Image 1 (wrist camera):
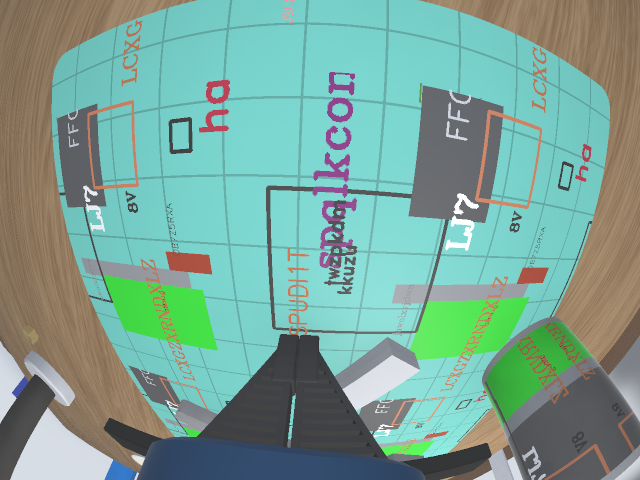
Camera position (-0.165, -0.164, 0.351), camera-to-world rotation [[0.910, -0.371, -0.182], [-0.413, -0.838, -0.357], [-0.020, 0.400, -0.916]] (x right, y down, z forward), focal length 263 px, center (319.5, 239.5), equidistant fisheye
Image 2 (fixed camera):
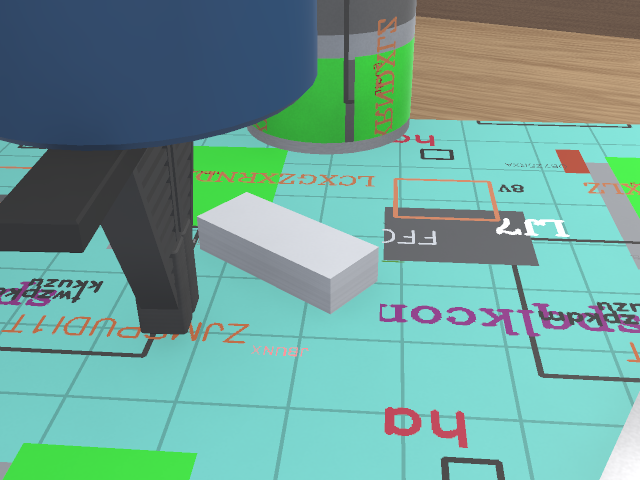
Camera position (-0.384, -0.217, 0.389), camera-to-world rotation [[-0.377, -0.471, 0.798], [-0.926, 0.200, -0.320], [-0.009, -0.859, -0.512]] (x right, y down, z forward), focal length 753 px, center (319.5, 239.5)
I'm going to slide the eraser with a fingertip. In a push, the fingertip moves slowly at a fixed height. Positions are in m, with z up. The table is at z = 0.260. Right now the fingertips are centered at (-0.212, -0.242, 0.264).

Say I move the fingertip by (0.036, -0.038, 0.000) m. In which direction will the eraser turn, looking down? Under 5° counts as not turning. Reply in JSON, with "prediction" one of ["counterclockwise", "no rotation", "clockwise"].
{"prediction": "clockwise"}

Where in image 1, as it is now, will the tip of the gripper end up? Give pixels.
(394, 367)

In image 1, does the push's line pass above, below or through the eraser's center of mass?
Above it

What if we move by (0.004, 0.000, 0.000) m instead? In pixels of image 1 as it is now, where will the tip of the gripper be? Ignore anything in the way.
(307, 341)
